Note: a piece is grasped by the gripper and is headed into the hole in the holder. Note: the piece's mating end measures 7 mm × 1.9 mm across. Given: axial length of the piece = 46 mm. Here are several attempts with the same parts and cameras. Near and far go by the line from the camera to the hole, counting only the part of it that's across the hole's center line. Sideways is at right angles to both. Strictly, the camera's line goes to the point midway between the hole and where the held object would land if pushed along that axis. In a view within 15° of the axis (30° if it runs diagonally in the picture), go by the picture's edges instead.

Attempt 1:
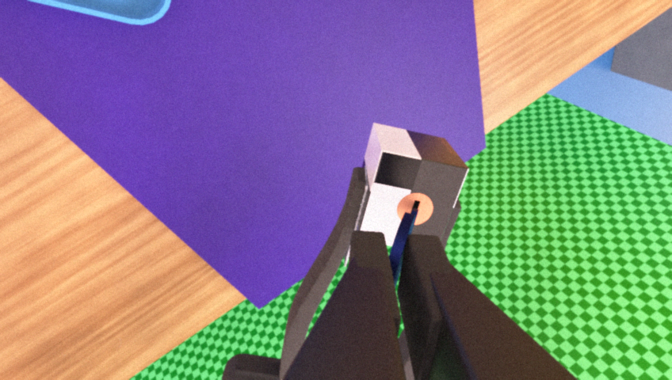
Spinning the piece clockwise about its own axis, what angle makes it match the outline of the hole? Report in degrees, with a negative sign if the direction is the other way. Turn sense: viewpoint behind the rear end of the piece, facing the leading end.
3.5
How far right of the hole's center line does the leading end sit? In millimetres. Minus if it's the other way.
0.0
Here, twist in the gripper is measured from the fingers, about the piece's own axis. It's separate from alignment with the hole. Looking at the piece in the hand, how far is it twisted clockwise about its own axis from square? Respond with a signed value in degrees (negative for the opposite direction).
4.8
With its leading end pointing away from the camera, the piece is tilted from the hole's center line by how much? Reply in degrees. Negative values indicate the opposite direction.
10.6
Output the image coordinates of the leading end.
(415, 211)

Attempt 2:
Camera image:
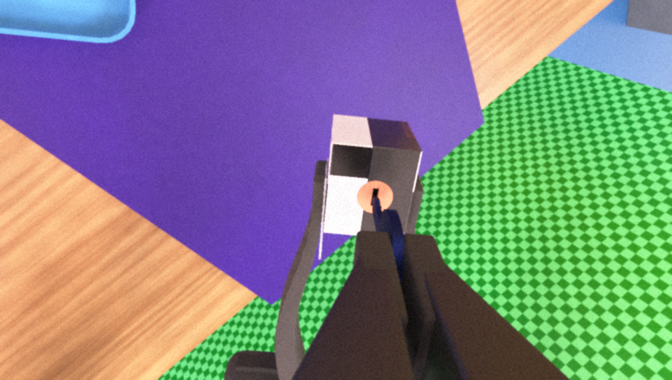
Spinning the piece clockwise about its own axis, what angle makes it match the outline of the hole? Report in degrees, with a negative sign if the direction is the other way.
1.5
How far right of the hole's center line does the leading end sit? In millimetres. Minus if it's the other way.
0.0
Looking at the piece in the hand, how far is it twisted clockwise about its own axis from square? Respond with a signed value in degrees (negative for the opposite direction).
0.0
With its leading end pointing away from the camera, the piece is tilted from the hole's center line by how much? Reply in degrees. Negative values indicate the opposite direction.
-1.2
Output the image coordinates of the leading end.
(375, 199)

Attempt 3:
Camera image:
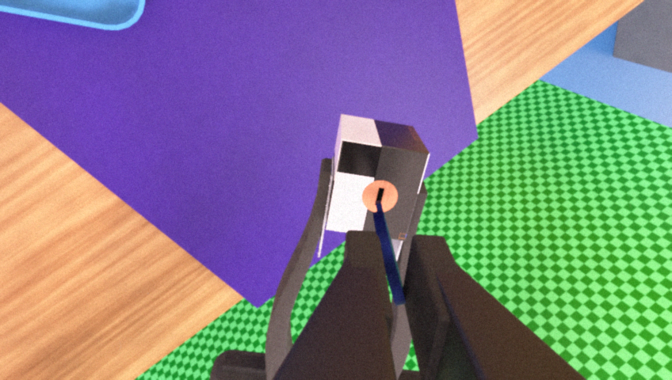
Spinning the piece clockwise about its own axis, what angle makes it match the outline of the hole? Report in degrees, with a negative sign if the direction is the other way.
25.5
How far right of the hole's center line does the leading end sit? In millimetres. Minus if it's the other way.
-0.9
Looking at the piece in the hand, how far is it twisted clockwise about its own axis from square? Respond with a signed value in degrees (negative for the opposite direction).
-20.3
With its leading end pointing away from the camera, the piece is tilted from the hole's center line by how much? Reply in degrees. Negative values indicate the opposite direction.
0.0
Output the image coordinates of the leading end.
(378, 203)

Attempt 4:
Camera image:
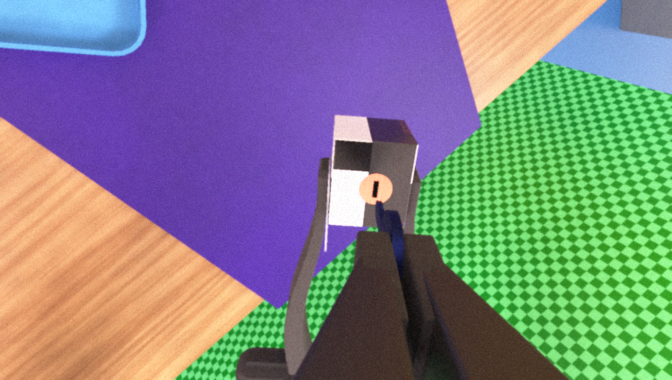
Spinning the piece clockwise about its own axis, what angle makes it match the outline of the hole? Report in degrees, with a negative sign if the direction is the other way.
0.0
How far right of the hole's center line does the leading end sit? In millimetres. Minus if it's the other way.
0.0
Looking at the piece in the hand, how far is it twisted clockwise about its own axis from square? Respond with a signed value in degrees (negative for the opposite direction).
0.0
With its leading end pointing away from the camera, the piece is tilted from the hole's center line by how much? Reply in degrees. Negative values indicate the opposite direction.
0.0
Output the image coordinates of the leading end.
(378, 203)

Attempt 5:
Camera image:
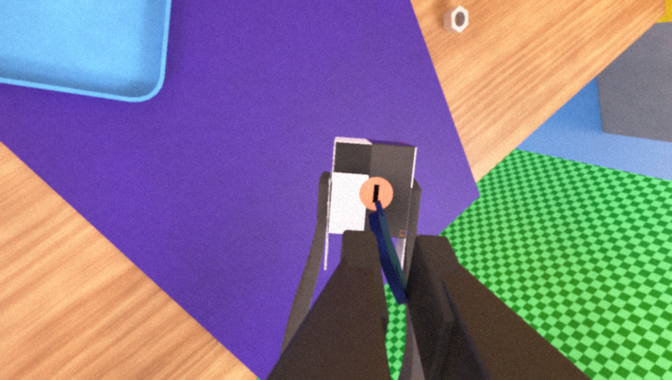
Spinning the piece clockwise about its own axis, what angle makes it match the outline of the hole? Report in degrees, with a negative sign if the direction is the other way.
26.0
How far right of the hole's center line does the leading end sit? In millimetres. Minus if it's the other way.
-0.1
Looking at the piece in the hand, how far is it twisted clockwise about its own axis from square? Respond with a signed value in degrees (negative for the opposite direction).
-26.0
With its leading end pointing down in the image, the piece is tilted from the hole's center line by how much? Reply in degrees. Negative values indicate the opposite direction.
-15.0
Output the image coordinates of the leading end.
(378, 203)

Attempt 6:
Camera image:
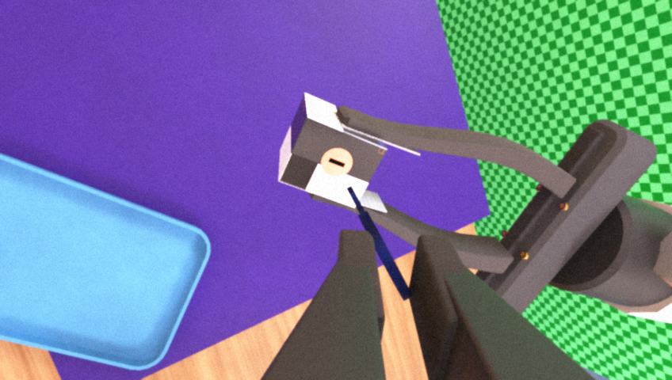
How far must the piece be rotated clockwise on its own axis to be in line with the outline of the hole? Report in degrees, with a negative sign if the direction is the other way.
-39.5
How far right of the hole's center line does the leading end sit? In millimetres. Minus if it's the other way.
2.3
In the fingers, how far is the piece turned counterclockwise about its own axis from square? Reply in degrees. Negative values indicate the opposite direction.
28.3
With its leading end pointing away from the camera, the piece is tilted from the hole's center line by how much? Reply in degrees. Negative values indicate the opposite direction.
-8.4
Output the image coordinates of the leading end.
(349, 189)

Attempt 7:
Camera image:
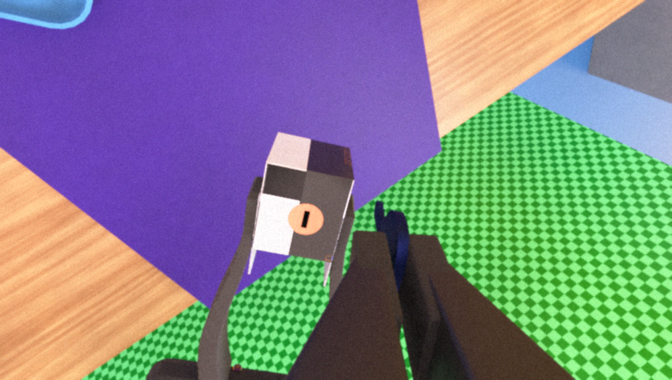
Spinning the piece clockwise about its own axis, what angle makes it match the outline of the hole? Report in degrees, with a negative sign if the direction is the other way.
0.8
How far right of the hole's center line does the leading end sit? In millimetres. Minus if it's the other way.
26.6
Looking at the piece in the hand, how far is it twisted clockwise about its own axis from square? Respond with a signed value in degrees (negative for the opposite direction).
8.1
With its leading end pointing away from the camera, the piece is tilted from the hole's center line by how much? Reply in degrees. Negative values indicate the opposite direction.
0.4
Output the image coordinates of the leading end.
(378, 203)
